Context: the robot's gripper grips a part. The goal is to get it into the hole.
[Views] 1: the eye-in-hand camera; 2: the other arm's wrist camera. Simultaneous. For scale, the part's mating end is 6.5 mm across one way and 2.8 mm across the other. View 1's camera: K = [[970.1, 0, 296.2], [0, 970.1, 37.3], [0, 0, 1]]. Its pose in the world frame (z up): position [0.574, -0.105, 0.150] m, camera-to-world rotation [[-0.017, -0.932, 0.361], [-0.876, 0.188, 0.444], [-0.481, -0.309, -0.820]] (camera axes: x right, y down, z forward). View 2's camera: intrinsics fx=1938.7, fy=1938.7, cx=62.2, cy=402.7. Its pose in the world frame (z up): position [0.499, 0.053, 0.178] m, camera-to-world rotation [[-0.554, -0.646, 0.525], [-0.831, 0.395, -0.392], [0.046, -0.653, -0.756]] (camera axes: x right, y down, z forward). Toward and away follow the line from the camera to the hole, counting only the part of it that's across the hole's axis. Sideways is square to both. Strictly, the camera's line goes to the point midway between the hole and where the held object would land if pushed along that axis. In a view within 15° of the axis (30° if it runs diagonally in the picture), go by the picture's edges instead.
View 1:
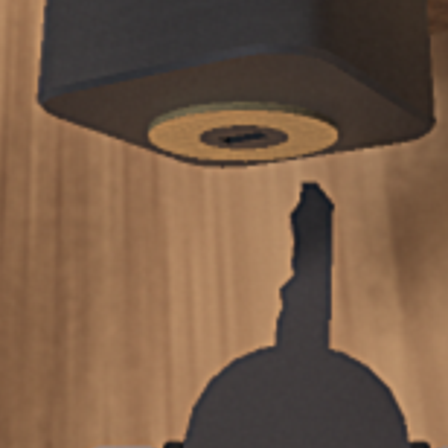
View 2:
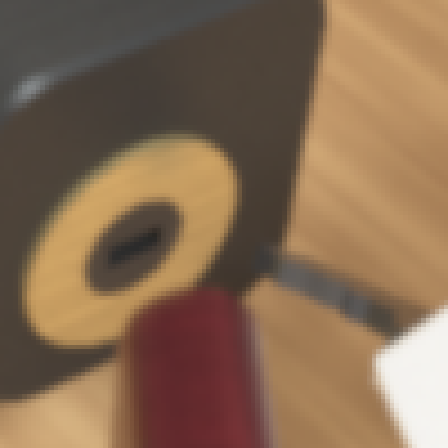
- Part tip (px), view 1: (309, 187)
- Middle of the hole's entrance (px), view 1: (243, 137)
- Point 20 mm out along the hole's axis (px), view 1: (243, 286)
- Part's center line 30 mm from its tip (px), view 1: (298, 423)
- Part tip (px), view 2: (261, 258)
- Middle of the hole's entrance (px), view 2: (133, 247)
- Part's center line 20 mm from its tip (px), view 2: (407, 323)
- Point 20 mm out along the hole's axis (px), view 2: (251, 372)
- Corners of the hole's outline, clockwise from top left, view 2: (107, 248), (161, 224), (159, 246), (105, 270)
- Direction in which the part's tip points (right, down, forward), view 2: [-0.62, -0.36, 0.69]
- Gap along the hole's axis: 8.3 mm
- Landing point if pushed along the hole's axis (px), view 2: (213, 210)
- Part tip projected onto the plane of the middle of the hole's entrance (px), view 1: (307, 126)
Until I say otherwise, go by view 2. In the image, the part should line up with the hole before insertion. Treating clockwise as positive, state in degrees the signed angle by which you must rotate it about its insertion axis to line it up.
-29°
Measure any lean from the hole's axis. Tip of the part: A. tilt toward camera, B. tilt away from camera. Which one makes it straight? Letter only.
A
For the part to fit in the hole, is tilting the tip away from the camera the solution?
No
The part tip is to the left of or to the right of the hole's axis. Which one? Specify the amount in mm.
Right, 8.6 mm
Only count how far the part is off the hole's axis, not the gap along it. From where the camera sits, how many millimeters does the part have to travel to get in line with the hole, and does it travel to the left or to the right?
8.6 mm, to the left
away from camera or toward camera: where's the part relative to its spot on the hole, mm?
away from camera, 5.5 mm
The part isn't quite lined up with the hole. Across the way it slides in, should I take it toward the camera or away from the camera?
toward
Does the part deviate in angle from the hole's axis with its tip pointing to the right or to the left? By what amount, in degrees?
Left, 15°
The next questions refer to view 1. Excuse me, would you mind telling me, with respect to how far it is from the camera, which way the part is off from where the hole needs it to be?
Too near the camera
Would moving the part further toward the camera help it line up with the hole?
No
